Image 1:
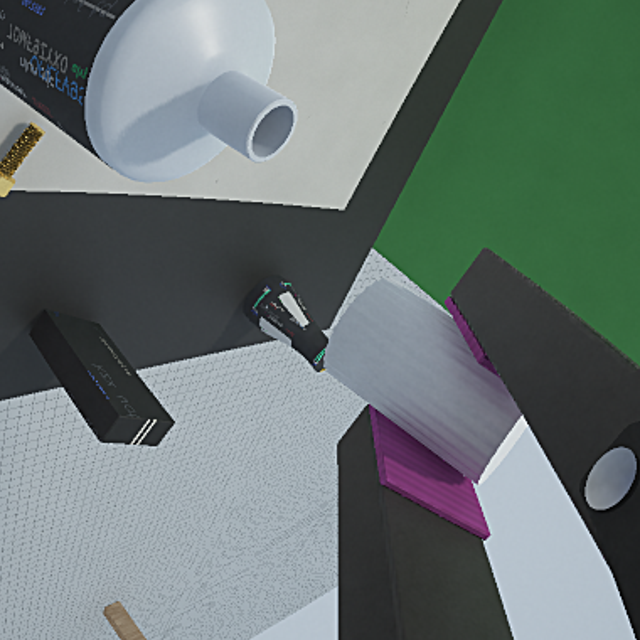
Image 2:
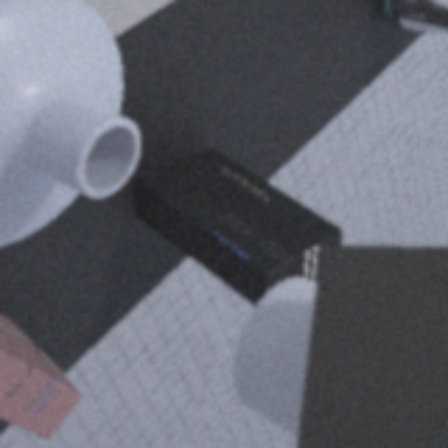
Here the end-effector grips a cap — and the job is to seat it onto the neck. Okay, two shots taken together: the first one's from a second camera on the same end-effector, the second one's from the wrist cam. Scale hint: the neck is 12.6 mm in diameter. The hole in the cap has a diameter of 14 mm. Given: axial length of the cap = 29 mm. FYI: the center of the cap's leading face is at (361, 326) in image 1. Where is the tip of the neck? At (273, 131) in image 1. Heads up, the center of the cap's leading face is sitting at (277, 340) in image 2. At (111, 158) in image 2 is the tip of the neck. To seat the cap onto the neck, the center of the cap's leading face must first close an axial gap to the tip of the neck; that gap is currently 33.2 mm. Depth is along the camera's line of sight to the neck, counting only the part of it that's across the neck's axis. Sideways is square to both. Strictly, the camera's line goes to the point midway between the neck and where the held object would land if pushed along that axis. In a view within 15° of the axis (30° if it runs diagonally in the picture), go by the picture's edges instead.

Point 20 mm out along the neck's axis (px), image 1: (362, 188)
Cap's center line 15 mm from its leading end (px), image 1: (438, 380)
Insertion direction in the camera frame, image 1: [-0.74, -0.60, 0.29]
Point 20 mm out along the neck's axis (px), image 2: (207, 199)
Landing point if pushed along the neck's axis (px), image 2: (113, 258)
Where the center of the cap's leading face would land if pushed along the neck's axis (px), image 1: (215, 216)
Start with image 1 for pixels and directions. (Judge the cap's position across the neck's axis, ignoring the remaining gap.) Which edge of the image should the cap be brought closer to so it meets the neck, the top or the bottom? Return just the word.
top
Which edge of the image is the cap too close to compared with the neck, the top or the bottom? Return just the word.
bottom
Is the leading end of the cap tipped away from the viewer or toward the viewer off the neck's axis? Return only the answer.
Away
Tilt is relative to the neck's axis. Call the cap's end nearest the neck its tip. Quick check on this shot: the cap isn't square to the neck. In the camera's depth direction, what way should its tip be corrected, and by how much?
Toward the camera, 4°
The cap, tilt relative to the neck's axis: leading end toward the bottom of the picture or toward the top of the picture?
Down
